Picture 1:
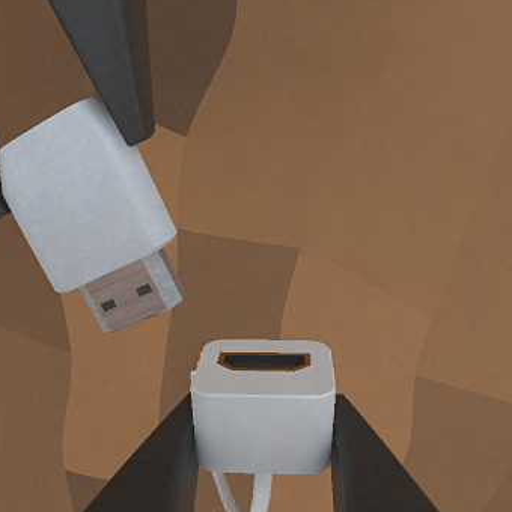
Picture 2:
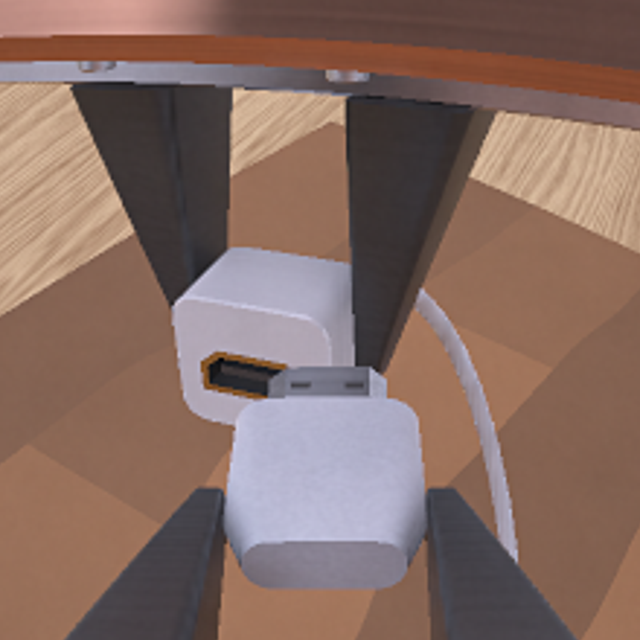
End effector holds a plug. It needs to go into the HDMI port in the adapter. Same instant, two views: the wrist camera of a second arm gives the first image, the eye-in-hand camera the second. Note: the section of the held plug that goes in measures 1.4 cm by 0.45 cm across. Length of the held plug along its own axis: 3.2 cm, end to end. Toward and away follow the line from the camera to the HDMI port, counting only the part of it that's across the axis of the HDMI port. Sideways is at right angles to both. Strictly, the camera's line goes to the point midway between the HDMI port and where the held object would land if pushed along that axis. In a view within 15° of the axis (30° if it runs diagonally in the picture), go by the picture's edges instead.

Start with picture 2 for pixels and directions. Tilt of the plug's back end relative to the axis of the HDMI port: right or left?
right

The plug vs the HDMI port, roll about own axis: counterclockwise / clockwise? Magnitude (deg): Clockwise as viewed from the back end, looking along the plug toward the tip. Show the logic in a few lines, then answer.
Across its tip, its midline runs from (270, 382) to (386, 381)
Matched to the HDMI port, that would run from (270, 382) to (386, 381)
So it's rolled about 0°
Answer: 0°

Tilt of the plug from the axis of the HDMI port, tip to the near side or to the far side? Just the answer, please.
far side

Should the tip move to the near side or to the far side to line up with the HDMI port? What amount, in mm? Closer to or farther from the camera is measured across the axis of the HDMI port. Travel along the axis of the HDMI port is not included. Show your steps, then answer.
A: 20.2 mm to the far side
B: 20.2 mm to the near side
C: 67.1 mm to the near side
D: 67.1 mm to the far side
Picture 2: tip at (328, 381), HDMI port at (253, 378)
Picture 1: tip at (142, 316), HDMI port at (264, 361)
Let g be the gap along the axis, d the offset away from picture 2's camera, and s the offset to the right in picture 2
s ≈ 8.1 mm
In picture 2 it looks -5.4 mm out along the axis: 0.68 g + 0.73 d - 0.03 s = -5.4
In picture 1 it looks 7.2 mm out along the axis: 0.89 g + 0.37 d + 0.26 s = 7.2
Solving: g = 14.1 mm, d = -20.2 mm
Answer: A
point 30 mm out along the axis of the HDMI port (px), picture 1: (263, 194)
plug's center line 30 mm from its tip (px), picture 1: (51, 138)
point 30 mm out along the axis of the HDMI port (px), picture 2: (150, 509)
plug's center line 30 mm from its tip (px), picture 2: (324, 549)
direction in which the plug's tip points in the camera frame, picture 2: [0.03, -0.66, 0.75]
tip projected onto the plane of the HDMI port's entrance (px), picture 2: (368, 324)
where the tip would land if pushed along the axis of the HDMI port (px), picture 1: (152, 396)
